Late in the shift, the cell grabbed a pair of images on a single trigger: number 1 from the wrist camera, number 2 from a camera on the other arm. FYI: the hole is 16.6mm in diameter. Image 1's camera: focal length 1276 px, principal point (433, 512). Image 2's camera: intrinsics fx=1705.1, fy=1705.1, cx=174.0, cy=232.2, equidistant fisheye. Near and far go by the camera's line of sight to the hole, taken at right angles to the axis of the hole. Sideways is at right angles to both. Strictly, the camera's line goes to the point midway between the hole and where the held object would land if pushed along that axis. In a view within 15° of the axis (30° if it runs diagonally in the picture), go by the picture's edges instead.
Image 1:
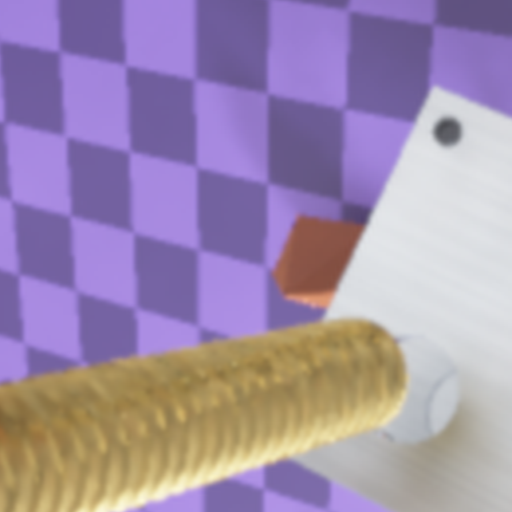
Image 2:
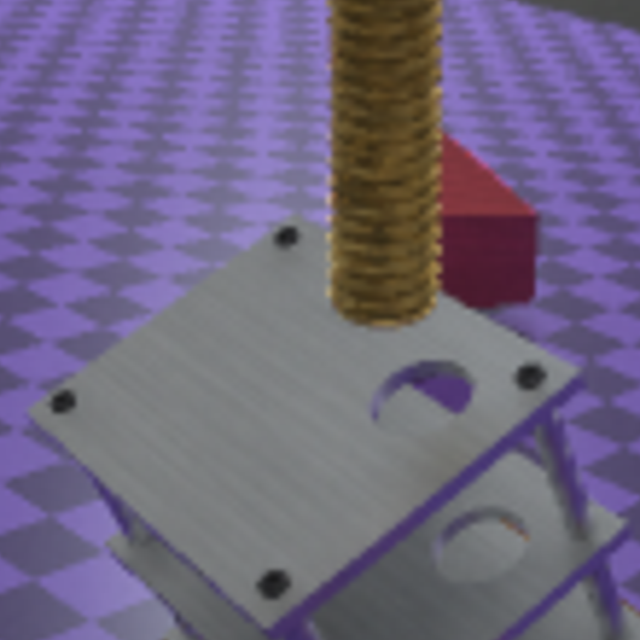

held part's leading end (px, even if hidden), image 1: (362, 372)
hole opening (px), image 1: (407, 389)
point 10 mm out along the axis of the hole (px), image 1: (385, 381)
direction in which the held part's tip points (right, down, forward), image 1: [0.49, -0.23, 0.84]
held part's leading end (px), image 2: (383, 303)
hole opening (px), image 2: (421, 397)
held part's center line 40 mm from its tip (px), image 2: (384, 46)
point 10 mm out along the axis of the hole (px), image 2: (402, 349)
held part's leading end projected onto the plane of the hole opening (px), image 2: (421, 397)
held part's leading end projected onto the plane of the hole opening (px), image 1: (407, 389)

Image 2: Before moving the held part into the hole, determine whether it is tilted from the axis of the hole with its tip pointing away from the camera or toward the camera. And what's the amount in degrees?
toward, 3.9 degrees

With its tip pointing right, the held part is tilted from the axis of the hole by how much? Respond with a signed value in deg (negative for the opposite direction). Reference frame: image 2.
-19.4

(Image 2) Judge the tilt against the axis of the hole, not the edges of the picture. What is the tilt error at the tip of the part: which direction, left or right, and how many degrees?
Left, 19.4°
